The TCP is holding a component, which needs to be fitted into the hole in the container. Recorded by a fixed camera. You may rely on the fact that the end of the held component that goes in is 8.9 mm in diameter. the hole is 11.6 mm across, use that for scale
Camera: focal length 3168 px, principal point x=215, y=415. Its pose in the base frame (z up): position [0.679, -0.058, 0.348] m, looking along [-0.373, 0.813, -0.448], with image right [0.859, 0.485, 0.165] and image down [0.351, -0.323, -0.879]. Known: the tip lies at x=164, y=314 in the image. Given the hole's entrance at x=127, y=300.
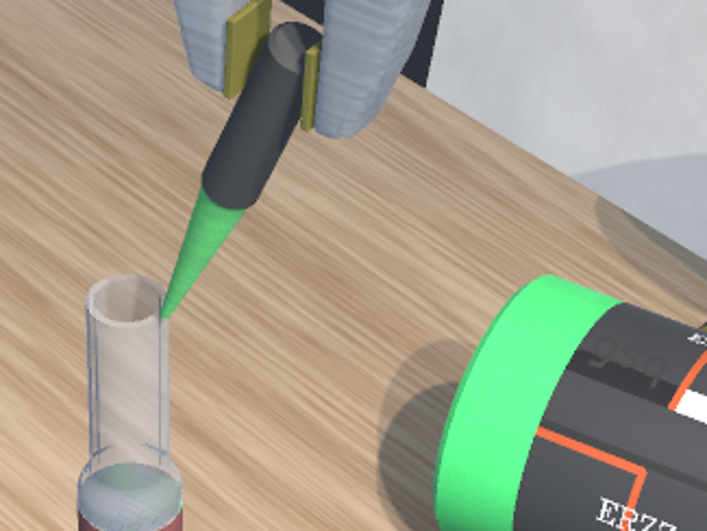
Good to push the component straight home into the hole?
No. Swing the component's back end 16° left and 15° to the far side, pivoting on its tip. Shift the component 0.0064 m left and 0.0057 m to the far side. Then guide it straight in.
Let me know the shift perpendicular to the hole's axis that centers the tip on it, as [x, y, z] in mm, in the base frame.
[-8.5, 1.4, 0.5]
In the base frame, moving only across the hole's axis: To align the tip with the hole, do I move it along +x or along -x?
-x
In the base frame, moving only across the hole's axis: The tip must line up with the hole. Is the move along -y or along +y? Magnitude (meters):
0.0014 m +y
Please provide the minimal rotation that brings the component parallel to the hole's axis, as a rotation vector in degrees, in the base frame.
[-4, -20, -7]
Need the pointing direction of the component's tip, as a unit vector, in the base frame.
[-0.36, 0.34, -0.87]
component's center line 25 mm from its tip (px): x=206, y=231
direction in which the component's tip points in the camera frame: [-0.29, 0.52, 0.80]
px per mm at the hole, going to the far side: 3.8
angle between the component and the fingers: 22°
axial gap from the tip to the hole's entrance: 0.0016 m
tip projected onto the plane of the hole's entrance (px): x=164, y=322
